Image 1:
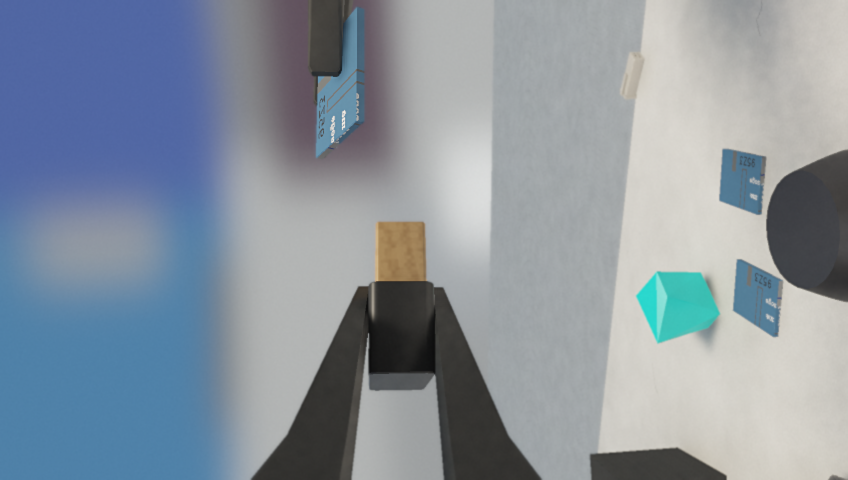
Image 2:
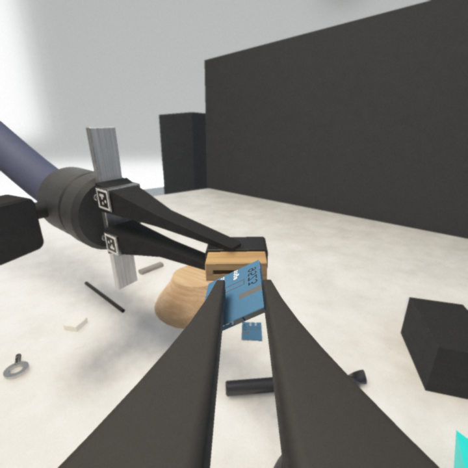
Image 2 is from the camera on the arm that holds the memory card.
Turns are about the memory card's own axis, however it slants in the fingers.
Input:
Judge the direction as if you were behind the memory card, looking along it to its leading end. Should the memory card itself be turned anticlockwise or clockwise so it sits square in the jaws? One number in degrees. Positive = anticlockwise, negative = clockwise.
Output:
-28
